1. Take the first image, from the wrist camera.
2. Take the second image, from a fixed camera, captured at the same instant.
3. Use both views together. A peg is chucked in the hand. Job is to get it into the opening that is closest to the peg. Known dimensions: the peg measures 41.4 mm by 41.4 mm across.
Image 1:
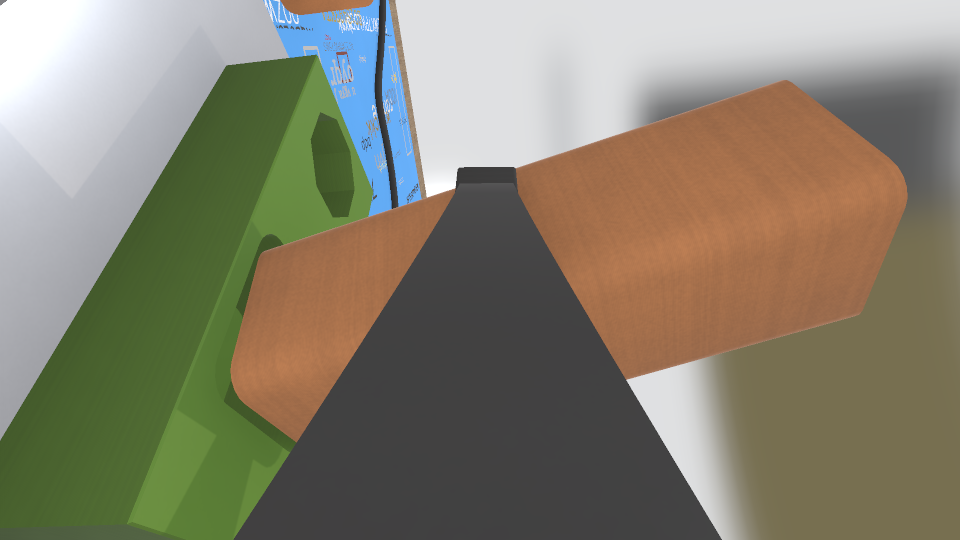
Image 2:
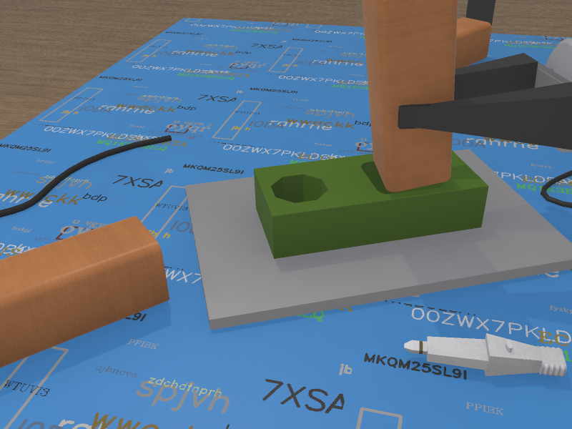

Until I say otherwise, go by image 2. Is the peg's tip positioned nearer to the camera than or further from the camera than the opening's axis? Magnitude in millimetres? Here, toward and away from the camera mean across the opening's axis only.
0.1 mm nearer
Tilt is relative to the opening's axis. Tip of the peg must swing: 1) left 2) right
1
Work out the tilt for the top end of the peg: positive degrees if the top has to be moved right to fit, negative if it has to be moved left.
+5°
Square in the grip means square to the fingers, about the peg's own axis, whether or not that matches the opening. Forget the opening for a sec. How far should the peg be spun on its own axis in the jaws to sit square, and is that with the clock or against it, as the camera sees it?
6 degrees with the clock
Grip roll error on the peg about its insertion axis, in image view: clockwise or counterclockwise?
counterclockwise
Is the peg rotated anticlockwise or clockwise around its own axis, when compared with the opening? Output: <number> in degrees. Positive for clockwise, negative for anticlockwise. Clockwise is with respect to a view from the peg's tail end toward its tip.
5
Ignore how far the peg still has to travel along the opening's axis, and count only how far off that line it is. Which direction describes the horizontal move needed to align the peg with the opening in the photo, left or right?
Left
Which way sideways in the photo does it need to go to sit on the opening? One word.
left
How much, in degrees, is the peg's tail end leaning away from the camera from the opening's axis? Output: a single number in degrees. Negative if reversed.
-12
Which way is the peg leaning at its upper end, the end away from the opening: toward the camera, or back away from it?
Toward the camera
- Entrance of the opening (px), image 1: (284, 344)
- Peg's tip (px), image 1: (299, 356)
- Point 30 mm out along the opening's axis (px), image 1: (399, 336)
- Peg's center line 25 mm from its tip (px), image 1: (394, 326)
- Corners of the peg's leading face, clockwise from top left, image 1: (263, 241), (344, 335), (334, 470), (224, 388)
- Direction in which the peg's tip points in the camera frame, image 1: [-0.95, 0.30, 0.10]
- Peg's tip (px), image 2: (410, 166)
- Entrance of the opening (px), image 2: (401, 174)
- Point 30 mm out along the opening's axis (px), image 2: (405, 132)
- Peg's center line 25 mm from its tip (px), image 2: (410, 135)
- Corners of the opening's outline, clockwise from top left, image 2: (358, 163), (419, 155), (448, 186), (380, 195)
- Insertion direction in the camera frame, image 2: [0.02, 0.84, 0.54]
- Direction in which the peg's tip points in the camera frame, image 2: [0.15, 0.72, 0.68]
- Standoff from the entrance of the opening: 6.1 mm
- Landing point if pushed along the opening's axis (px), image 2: (410, 175)
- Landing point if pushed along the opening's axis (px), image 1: (275, 357)
